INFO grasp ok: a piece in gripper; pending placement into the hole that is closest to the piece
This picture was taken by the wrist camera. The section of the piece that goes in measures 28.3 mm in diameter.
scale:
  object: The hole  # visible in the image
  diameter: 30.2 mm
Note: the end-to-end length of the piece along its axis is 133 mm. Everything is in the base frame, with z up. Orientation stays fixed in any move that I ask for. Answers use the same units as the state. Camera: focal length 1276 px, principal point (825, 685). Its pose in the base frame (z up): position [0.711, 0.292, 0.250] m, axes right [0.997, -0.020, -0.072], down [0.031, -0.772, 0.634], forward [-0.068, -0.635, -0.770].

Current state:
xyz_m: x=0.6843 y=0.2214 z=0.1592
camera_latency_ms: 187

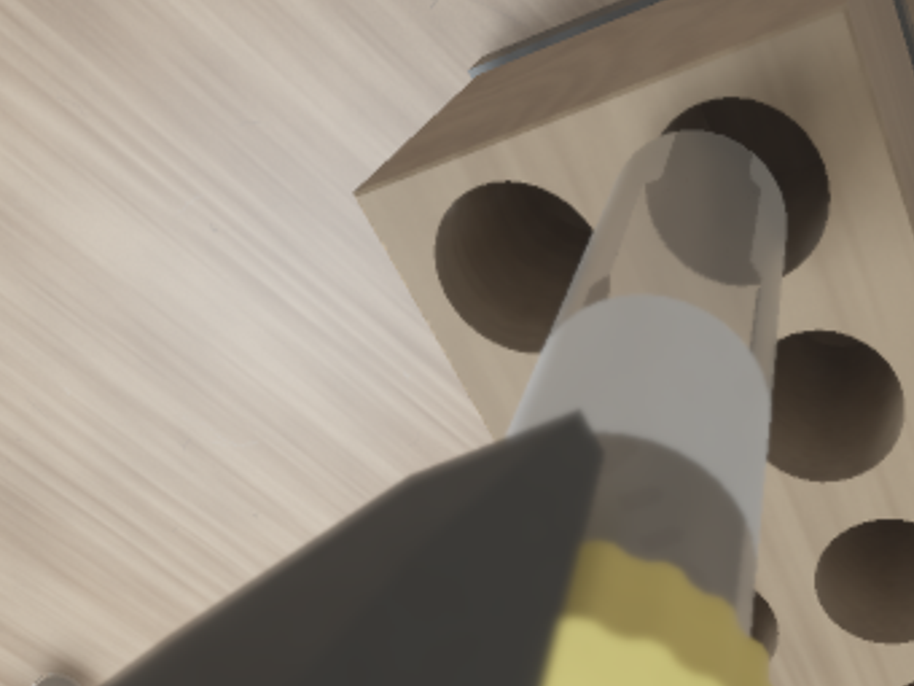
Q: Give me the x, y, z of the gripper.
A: x=0.6843 y=0.2214 z=0.1592

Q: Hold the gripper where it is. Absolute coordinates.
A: x=0.6843 y=0.2214 z=0.1592

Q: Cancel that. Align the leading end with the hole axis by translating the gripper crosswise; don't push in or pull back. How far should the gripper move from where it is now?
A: x=0.0057 y=0.0021 z=0.0000
